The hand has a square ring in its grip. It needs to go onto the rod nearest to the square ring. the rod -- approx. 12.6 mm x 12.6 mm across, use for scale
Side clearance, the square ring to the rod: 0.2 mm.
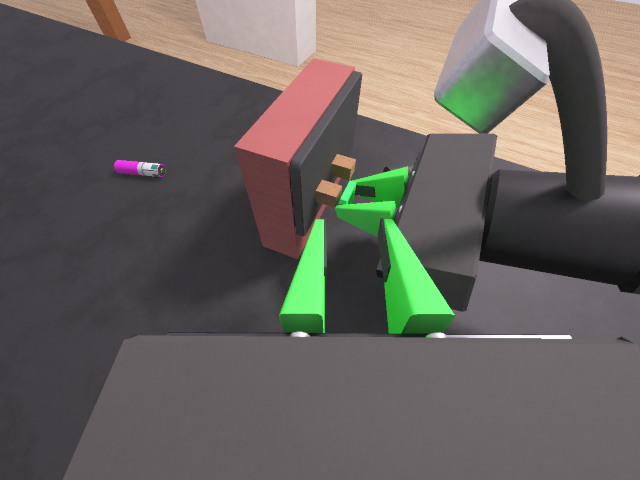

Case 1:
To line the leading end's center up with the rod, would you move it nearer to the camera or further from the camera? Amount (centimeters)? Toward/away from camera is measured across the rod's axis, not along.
Can't tell exactly from this view: somewhere between 0.6 cm nearer and 1.1 cm further. I'd look again from closer, or from another side.
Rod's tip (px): (338, 197)
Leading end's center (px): (343, 198)
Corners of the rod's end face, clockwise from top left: (342, 185), (341, 197), (335, 208), (336, 197)
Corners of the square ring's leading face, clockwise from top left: (349, 179), (347, 198), (338, 217), (339, 199)
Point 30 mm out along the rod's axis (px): (376, 209)
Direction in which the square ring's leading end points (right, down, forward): [-0.92, -0.33, 0.22]
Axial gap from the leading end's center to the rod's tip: 0.4 cm
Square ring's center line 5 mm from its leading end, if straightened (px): (350, 200)
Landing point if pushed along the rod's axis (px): (338, 197)
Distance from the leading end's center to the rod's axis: 0.0 cm
